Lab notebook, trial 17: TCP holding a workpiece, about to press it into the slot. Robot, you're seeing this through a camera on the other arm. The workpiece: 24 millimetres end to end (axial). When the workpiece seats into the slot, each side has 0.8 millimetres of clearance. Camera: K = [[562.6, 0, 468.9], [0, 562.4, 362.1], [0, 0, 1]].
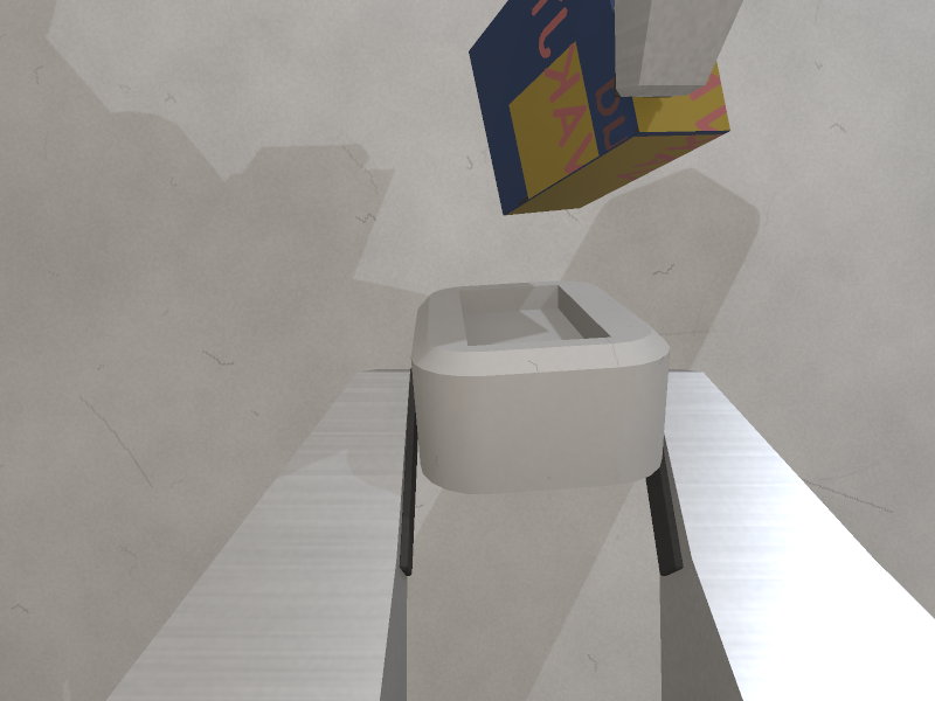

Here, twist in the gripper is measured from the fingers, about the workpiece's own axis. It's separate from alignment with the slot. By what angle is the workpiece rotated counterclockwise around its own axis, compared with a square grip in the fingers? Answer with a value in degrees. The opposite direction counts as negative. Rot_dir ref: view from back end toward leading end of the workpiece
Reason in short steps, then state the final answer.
Across its leading end, its midline runs from [558, 181] to [643, 176]
Square in the fingers, that would run from [548, 190] to [657, 166]
So it's rolled about 28° counterclockwise
Answer: +28
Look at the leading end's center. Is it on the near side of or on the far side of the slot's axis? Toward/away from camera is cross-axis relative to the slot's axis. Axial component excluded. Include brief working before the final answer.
Leading end at [602, 178], slot at [521, 309]
Gap along the axis ≈ 16.0 mm
Pushed straight in, it lands at [599, 301]
Its miss has a component of 7.8 px to the far side
Scale that way ≈ 1.77 px/mm
Offset = 7.8 / 1.77 = 4.4 mm
Answer: far side
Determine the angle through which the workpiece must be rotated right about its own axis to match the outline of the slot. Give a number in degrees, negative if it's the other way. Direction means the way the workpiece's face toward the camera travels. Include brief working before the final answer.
Across its leading end, its midline runs from [558, 181] to [643, 176]
Matched to the slot, that would run from [548, 190] to [656, 167]
So it's rolled about 26° right
Answer: -26
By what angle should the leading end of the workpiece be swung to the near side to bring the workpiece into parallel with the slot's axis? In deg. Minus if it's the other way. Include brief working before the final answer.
If it were straight, the workpiece would be seen about 88° from end-on
It's seen about 103° from end-on
Its back end leans 103 - 88 = 15° to the far side, so its leading end points to the near side
Answer: -15
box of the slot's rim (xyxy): [458, 284, 611, 346]
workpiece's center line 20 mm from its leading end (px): [570, 23]
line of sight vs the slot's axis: 76°
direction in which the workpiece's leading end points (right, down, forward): [0.21, 0.98, 0.03]
